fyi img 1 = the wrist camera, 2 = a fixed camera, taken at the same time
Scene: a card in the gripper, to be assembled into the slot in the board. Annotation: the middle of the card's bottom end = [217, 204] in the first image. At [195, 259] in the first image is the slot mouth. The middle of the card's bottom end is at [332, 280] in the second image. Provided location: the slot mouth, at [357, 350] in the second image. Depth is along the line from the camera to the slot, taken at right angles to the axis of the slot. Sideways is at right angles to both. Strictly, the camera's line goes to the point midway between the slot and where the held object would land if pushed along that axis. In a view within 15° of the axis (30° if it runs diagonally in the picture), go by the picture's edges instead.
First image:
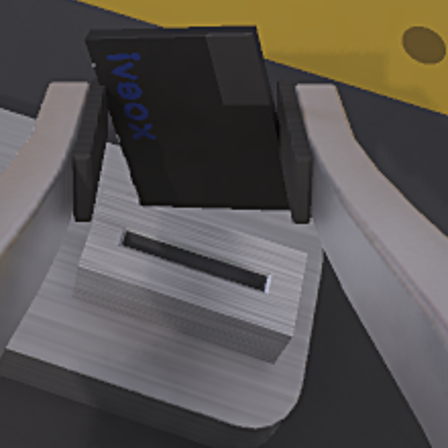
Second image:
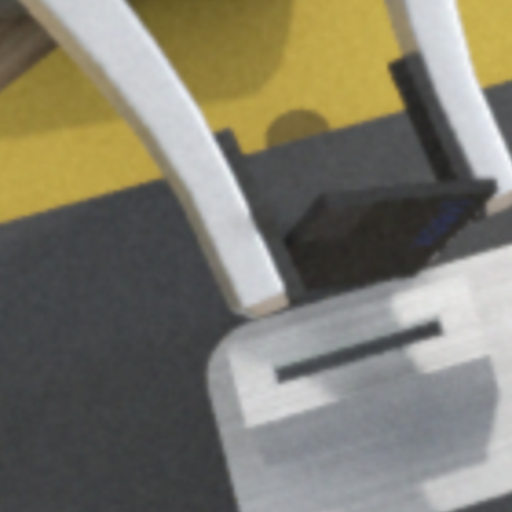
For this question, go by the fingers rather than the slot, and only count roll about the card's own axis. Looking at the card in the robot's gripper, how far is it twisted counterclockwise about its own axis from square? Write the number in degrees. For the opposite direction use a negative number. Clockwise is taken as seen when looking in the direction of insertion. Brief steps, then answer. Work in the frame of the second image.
Across its leading end, its midline runs from [330, 273] to [334, 287]
Square in the fingers, that would run from [328, 274] to [335, 287]
So it's rolled about 14° clockwise
Final answer: -14
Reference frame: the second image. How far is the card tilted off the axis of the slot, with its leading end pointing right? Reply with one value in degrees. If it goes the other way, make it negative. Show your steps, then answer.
Leading end at [332, 280]
30 mm back along its center line: [407, 197]
If it were straight, that would be at [290, 166]
The difference has a component of 99.6 px right
At about 7.97 px/mm, that's 99.6 / 7.97 = 12.5 mm
Its upper end leans asin(12.5 / 30) = 25° that way, so its leading end points left
Final answer: -25
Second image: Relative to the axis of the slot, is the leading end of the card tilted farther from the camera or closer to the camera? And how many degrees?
16° farther
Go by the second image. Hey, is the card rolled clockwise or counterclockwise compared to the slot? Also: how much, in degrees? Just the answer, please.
1° counterclockwise
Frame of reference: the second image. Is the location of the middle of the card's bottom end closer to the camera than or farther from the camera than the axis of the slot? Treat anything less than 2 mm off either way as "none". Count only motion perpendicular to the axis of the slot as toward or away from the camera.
none
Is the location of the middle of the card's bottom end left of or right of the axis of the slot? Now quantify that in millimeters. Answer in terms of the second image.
0.0 mm
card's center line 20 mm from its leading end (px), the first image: [187, 100]
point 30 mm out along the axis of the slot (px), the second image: [320, 248]
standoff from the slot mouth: 20.9 mm
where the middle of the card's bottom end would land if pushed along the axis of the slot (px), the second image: [357, 349]
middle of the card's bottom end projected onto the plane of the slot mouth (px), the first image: [195, 259]
